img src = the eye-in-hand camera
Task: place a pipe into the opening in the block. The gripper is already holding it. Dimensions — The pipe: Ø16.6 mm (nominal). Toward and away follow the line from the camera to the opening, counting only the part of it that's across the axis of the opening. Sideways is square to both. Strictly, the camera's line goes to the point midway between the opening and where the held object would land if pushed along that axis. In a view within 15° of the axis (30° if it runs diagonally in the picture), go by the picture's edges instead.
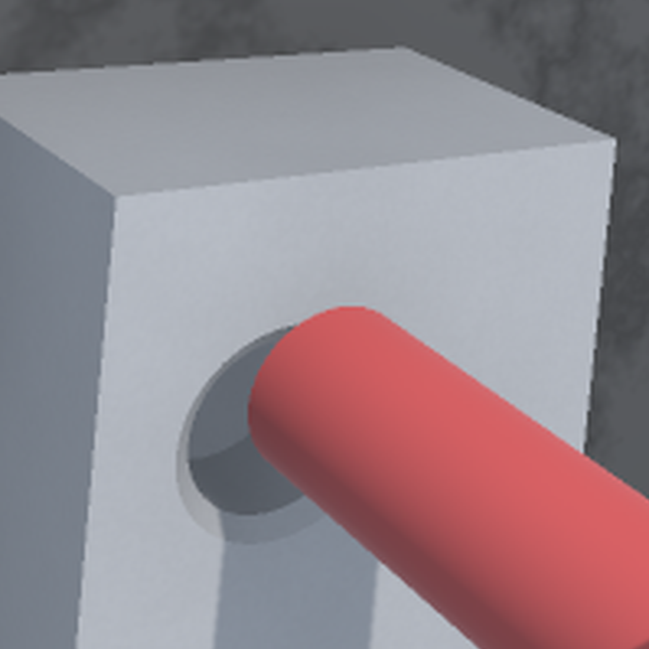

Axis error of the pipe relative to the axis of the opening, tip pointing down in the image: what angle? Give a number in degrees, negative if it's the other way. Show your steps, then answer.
Tip at [330, 389]
50 mm back along its center line: [633, 627]
If it were straight, that would be at [637, 612]
The difference has a component of 14.7 px down in the image
At about 14.01 px/mm, that's 14.7 / 14.01 = 1.0 mm
Its back end leans asin(1.0 / 50) = 1° that way, so its tip points up in the image
=> -1
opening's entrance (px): [285, 433]
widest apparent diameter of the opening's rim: 200 px
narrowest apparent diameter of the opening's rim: 146 px
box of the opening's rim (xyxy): [196, 343, 368, 522]
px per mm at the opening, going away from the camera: 8.4
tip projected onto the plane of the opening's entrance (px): [319, 382]
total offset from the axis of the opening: 5.4 mm
